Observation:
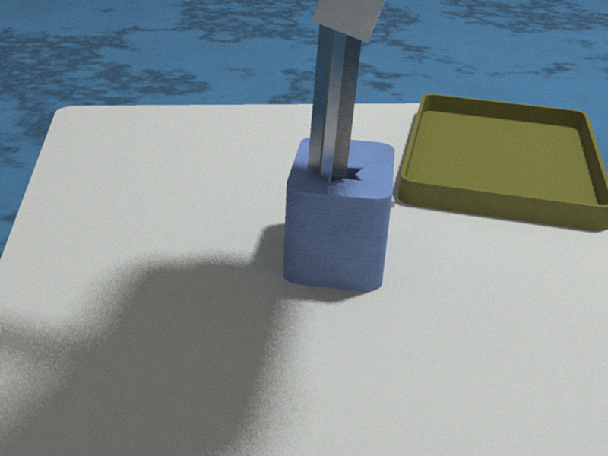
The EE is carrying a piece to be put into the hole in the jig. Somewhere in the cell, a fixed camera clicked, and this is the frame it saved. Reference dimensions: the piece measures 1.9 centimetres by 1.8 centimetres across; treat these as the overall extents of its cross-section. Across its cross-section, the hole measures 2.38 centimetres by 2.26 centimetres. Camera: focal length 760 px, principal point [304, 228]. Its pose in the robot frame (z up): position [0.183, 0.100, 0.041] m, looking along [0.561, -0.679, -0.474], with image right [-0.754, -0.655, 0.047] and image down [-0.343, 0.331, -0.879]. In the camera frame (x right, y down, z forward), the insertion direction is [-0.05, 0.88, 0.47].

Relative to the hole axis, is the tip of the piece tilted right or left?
left

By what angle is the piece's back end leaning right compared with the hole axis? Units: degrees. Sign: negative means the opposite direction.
2

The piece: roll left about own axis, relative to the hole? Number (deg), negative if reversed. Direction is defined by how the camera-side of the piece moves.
-1

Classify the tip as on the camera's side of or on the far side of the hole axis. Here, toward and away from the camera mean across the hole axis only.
camera's side

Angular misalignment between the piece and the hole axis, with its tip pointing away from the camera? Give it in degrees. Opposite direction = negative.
2

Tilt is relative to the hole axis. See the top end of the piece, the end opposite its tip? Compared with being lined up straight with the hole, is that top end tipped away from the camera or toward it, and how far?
Toward the camera, 2 degrees.

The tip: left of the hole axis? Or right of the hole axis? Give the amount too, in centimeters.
left, 0.51 cm

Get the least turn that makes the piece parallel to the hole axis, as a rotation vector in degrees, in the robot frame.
[0, 2, 0]

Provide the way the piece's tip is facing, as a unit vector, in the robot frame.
[0.04, -0.01, -1.00]

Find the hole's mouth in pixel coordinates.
[340, 171]

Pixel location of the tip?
[329, 170]

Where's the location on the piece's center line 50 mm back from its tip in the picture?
[339, 64]

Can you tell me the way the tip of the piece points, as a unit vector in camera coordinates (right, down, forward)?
[-0.07, 0.86, 0.50]

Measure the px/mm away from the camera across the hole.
0.9

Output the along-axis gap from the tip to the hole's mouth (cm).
0.20 cm

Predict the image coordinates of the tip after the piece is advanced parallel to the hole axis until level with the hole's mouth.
[328, 174]
